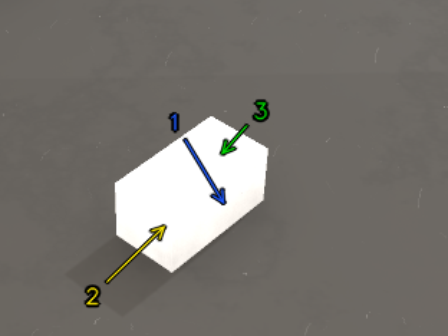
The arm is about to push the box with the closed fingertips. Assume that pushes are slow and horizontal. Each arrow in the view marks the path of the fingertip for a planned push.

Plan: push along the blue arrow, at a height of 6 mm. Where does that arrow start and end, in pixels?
From [185, 139] to [223, 202]

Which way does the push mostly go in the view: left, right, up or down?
down

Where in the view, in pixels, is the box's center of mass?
[192, 192]

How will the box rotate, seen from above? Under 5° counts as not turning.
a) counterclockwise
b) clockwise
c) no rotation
b
